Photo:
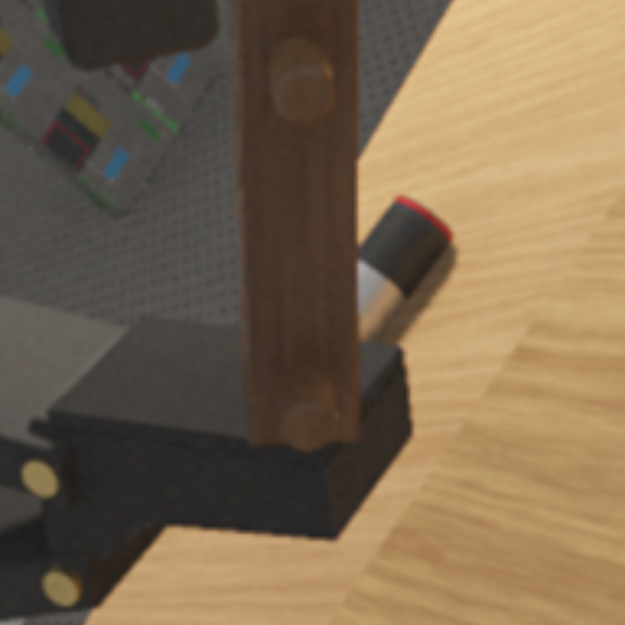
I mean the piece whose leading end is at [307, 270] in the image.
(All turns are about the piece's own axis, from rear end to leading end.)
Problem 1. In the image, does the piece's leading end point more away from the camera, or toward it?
Toward
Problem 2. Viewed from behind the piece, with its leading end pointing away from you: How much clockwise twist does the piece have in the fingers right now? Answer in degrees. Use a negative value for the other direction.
-5
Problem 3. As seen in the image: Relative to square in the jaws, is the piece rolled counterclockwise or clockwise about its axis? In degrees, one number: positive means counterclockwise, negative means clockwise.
-5
